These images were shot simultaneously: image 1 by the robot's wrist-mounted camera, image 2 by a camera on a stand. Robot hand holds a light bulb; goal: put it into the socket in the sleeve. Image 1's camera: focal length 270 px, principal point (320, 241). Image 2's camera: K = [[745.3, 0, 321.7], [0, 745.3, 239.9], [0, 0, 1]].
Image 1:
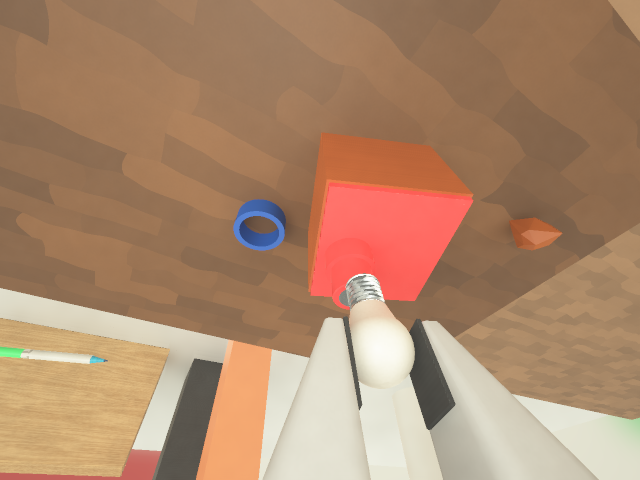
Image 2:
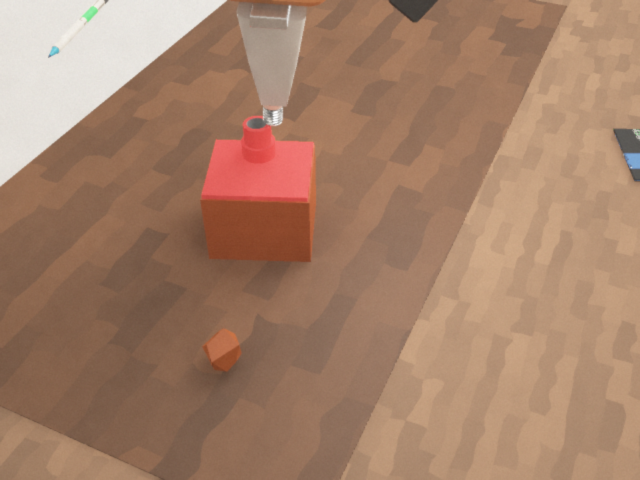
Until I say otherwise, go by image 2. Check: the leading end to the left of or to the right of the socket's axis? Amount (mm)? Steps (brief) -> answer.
Leading end at (272, 120), socket at (256, 123)
Gap along the axis ≈ 2.0 mm
Pushed straight in, it lands at (273, 123)
Its miss has a component of 16.3 px to the right
Scale that way ≈ 1.63 px/mm
Offset = 16.3 / 1.63 = 10.0 mm
Answer: Right, 10.0 mm
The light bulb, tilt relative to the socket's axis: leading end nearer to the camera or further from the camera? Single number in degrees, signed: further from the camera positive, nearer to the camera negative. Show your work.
If it were straight, the light bulb would be seen about 56° from end-on
It's seen about 55° from end-on
Its rear end leans 56 - 55 = 1° nearer to the camera, so its leading end points further from the camera
Answer: 1
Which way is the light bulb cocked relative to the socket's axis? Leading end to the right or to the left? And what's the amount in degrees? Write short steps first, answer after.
Leading end at (272, 120)
10 mm back along its center line: (272, 107)
If it were straight, that would be at (272, 107)
The difference has a component of 1.0 px to the right
At about 1.66 px/mm, that's 1.0 / 1.66 = 0.6 mm
Its rear end leans asin(0.6 / 10) = 3° that way, so its leading end points to the left
Answer: Left, 3°
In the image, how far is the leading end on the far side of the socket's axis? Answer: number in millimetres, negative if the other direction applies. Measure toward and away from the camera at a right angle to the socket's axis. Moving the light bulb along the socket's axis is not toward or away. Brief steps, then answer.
Image 2: leading end at (272, 120), socket at (256, 123)
Image 1: leading end at (362, 284), socket at (355, 297)
Let g be the gap along the axis, d the offset away from image 2's camera, and s the offset to the right in image 2
s ≈ 10.0 mm
In image 2 it looks 0.8 mm out along the axis: 0.83 g + 0.56 d - 0.01 s = 0.8
In image 1 it looks 3.2 mm across the axis (right is positive): -0.99 d + 0.17 s = 3.2
Solving: g = 2.1 mm, d = -1.5 mm
Answer: -1.5
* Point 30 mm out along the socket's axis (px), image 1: (368, 378)
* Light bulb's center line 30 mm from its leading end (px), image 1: (381, 367)
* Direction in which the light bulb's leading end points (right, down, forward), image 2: [-0.05, 0.72, 0.69]
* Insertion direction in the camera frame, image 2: [0.01, 0.73, 0.68]
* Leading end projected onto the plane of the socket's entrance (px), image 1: (361, 279)
